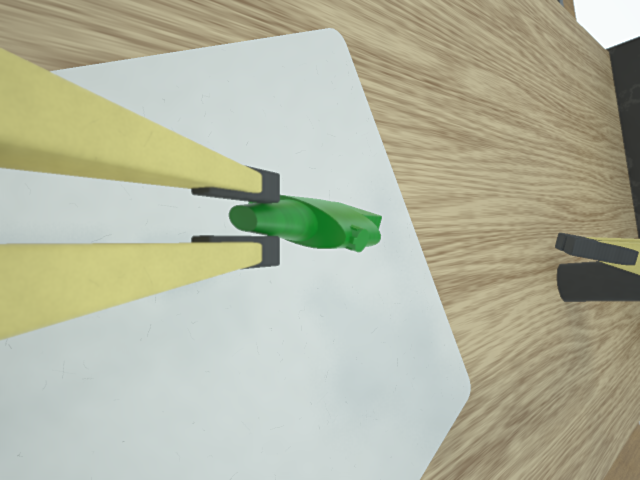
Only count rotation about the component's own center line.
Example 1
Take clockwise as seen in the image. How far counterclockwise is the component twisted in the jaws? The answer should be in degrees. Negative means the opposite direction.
-18
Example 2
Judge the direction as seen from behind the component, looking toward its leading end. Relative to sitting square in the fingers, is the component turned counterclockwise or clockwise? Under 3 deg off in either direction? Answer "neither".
clockwise
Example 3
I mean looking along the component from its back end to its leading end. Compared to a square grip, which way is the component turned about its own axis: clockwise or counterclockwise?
clockwise
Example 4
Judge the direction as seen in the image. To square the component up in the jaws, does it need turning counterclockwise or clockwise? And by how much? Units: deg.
counterclockwise, 18 deg
